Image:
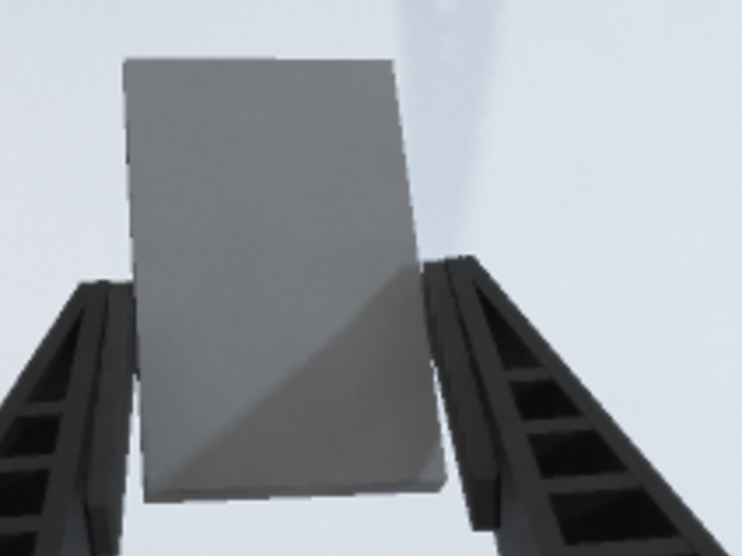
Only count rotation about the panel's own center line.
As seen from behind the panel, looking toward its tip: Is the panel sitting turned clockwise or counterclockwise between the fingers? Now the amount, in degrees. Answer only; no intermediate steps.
Clockwise, 9°
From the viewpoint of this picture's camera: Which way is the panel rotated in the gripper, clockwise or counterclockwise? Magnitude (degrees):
Clockwise, 9°
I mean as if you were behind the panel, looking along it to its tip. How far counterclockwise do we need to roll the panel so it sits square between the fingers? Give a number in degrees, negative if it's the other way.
9
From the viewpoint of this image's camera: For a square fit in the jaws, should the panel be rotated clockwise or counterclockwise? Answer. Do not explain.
Counterclockwise
